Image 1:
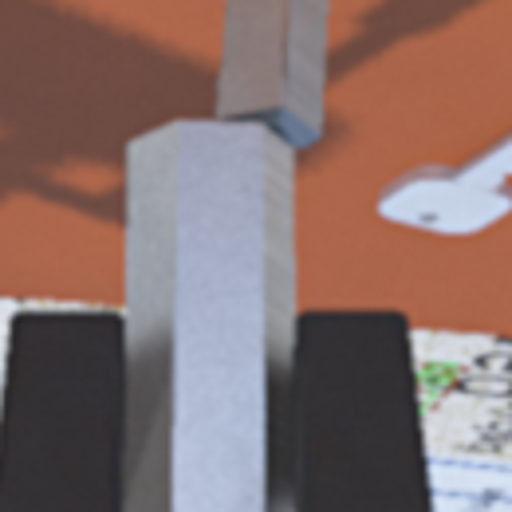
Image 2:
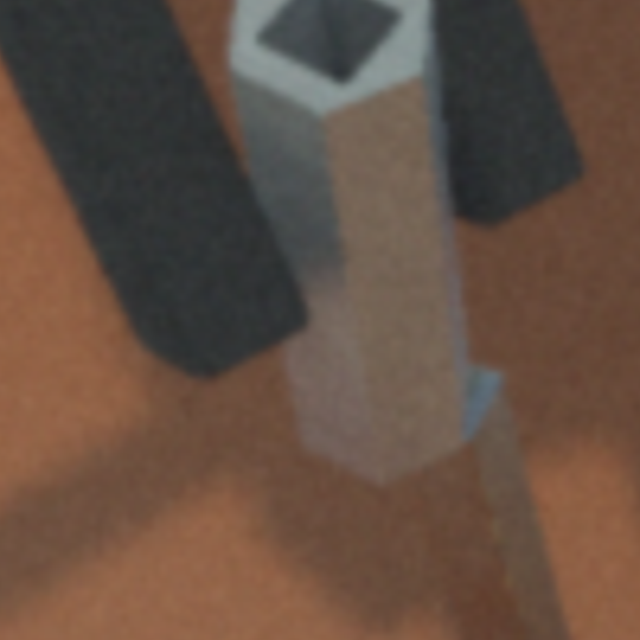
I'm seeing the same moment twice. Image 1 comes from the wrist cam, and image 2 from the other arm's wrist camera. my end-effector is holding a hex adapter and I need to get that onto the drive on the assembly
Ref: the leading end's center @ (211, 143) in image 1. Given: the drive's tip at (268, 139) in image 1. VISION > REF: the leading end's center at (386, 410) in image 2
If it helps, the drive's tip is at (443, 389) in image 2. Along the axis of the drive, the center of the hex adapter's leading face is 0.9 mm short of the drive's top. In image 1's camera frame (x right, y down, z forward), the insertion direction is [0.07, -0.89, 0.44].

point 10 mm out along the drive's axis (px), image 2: (418, 303)
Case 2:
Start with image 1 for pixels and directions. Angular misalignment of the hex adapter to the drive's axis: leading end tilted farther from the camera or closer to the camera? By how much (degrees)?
closer, 5 degrees
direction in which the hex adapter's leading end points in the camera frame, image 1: [0.00, -0.94, 0.35]
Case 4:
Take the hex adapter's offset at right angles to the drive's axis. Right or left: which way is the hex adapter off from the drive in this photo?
It's off to the left.
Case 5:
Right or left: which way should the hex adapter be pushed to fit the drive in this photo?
It should be pushed to the right.
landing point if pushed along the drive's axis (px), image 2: (388, 417)
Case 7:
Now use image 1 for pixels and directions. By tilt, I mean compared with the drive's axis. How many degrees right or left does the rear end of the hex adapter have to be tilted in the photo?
4° left.
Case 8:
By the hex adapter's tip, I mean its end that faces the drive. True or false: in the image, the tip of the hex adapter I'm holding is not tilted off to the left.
False
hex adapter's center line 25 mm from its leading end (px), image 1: (209, 460)
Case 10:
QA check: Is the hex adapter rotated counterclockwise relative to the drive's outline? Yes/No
No
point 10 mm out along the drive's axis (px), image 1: (259, 257)
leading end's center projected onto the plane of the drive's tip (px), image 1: (212, 133)
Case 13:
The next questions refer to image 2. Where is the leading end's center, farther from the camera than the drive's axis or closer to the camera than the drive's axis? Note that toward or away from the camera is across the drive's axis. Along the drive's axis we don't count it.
closer
